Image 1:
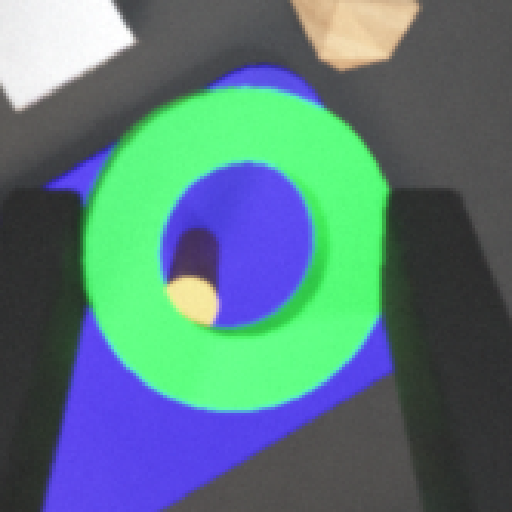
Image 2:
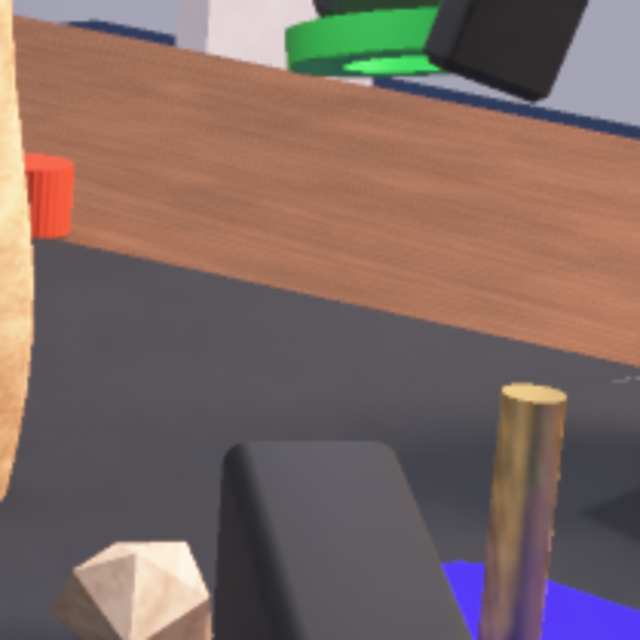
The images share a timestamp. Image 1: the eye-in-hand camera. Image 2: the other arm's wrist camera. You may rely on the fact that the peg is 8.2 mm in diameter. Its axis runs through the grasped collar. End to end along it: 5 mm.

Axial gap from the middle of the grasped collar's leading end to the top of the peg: 42 mm
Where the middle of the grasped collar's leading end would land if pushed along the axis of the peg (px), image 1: (233, 184)

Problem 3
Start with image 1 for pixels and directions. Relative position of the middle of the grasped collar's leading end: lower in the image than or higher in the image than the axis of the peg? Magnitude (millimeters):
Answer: Higher, 18 mm
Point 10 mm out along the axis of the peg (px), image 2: (541, 319)

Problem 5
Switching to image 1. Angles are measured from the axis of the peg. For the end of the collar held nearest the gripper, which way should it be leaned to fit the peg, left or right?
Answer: left
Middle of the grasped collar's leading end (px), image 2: (417, 63)
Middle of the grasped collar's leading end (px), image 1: (232, 241)
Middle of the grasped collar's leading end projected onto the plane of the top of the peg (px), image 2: (388, 380)
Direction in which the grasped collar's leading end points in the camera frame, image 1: [-0.28, -0.03, 0.96]
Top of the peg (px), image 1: (189, 305)

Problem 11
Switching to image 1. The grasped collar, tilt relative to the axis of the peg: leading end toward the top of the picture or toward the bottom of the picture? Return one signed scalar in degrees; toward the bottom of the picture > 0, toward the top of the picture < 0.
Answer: 1

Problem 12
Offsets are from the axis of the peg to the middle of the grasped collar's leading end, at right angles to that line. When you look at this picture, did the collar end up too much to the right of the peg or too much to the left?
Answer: right

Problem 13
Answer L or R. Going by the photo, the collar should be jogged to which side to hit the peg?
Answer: L
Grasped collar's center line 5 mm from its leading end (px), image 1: (246, 249)
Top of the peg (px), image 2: (534, 393)
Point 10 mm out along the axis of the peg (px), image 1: (186, 324)

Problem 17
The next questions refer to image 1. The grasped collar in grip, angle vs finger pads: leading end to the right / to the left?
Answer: Left
